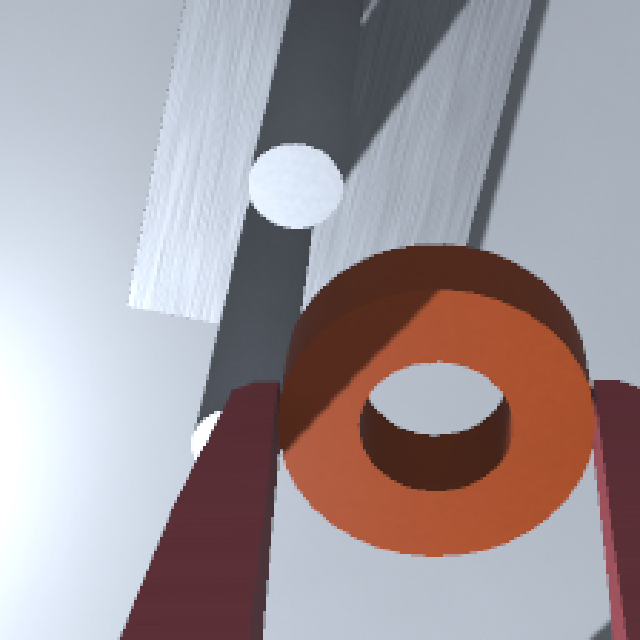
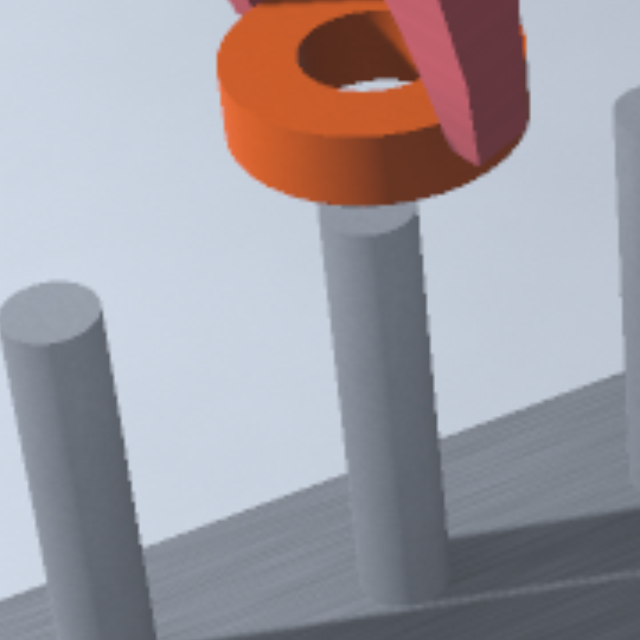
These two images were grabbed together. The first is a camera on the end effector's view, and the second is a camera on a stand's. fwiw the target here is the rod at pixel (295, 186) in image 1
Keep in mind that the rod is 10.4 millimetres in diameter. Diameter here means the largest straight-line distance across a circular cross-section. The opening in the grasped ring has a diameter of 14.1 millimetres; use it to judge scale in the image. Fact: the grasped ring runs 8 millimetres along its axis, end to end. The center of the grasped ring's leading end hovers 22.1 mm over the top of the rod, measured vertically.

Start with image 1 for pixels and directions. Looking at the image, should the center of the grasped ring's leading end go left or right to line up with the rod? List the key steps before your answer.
Leading end at (435, 374), rod at (295, 186)
Gap along the axis ≈ 22.1 mm
Pushed straight on, it lands at (435, 251)
Its miss has a component of 144.4 px right
Scale that way ≈ 9.09 px/mm
Offset = 144.4 / 9.09 = 15.9 mm
=> left
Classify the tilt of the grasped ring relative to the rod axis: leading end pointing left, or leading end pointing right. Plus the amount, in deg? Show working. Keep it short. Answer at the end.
Leading end at (435, 374)
10 mm back along its center line: (436, 442)
If it were straight, that would be at (436, 442)
The difference has a component of 0.0 px right
At about 11.07 px/mm, that's 0.0 / 11.07 = 0.0 mm
Its rear end leans asin(0.0 / 10) = 0° that way
=> 0°
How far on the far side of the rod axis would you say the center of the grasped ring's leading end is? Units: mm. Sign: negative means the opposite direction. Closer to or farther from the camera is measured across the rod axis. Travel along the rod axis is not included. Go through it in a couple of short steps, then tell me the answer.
Image 1: leading end at (435, 374), rod at (295, 186)
Image 2: leading end at (378, 120), rod at (367, 206)
Let g be the gap along the axis, d the offset away from image 1's camera, and s the offset to the right in image 1
s ≈ 15.9 mm
In image 1 it looks 15.4 mm out along the axis: 0.49 g + 0.87 d - 0.09 s = 15.4
In image 2 it looks 8.2 mm out along the axis: 0.82 g - 0.28 d - 0.5 s = 8.2
Solving: g = 22.1 mm, d = 6.9 mm
=> 6.9
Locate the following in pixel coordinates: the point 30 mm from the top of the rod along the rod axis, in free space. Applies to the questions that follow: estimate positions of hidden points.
(266, 350)
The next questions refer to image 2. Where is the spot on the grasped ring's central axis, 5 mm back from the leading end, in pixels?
(374, 76)
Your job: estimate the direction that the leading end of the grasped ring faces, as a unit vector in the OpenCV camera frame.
[0.03, 0.82, 0.57]
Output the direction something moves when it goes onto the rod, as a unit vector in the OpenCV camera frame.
[0.03, 0.82, 0.57]
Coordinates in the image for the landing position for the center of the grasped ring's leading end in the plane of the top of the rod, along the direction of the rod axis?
(396, 303)
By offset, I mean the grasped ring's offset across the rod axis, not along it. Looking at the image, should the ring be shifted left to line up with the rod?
Yes
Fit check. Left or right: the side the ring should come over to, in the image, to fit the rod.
Left
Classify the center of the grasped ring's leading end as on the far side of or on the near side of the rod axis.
near side
